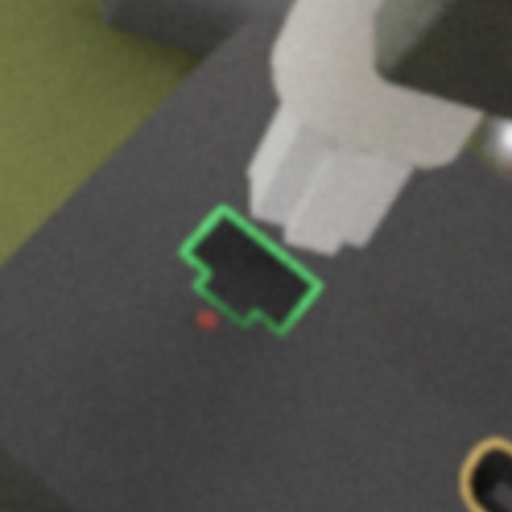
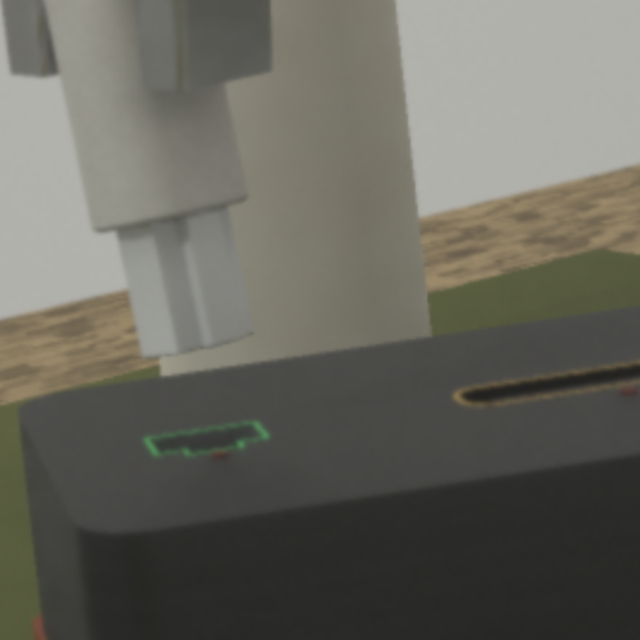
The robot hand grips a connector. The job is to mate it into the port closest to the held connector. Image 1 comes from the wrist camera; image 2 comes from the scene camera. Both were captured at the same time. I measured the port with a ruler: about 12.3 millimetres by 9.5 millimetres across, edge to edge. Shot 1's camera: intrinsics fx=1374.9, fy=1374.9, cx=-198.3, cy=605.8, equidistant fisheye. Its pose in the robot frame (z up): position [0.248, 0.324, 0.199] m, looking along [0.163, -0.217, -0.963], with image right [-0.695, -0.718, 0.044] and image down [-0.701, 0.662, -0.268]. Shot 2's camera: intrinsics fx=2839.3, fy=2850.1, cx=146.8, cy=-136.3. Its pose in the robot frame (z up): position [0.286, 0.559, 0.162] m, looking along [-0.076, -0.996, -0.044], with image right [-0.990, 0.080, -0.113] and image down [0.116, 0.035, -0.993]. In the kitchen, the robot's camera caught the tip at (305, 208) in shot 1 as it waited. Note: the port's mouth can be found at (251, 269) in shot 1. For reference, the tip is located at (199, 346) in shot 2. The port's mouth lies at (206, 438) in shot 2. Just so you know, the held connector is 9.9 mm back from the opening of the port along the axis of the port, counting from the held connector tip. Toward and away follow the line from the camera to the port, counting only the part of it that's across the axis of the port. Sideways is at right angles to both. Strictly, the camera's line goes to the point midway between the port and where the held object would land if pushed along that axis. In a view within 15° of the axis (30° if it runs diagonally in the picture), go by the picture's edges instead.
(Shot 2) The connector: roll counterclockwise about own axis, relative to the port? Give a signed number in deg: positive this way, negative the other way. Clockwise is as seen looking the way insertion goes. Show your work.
Across its tip, its midline runs from (160, 357) to (236, 336)
Matched to the port, that would run from (149, 357) to (247, 335)
So it's rolled about 31° counterclockwise
So: 31
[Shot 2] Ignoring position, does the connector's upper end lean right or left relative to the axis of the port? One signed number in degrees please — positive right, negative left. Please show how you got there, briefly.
Tip at (199, 346)
30 mm back along its center line: (144, 89)
If it were straight, that would be at (169, 86)
The difference has a component of 25.0 px left
At about 8.7 px/mm, that's 25.0 / 8.7 = 2.9 mm
Its upper end leans asin(2.9 / 30) = 6° that way, so its tip points right
So: -6
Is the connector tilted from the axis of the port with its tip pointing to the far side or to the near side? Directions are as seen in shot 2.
near side
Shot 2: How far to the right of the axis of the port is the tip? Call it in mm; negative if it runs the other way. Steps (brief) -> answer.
Tip at (199, 346), port at (206, 438)
Gap along the axis ≈ 9.9 mm
Pushed straight in, it lands at (208, 431)
Its miss has a component of 3.2 px right
Scale that way ≈ 8.75 px/mm
Offset = 3.2 / 8.75 = 0.4 mm
So: 0.4
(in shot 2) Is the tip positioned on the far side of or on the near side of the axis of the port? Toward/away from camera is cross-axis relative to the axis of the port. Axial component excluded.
far side
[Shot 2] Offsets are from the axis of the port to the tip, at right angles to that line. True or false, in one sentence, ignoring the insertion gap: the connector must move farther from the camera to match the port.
False, it must not move farther from the camera.
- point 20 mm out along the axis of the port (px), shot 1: (322, 163)
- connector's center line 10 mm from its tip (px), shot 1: (344, 139)
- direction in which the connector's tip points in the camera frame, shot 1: [-0.09, 0.42, 0.90]
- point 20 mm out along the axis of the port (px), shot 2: (186, 264)
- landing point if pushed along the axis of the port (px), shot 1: (271, 257)
